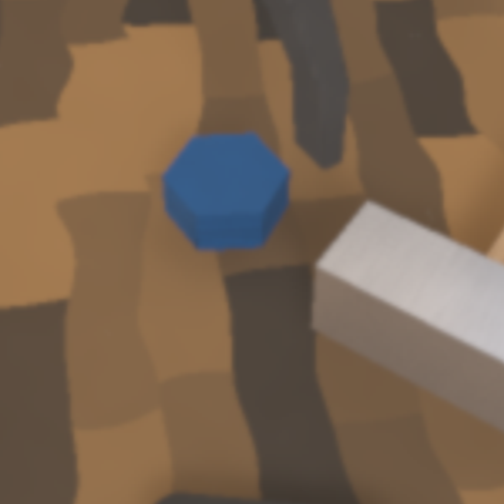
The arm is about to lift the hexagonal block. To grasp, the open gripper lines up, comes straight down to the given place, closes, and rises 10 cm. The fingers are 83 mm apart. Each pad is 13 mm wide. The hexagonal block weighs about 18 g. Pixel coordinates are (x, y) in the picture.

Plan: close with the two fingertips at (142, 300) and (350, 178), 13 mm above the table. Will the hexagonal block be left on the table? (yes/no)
yes
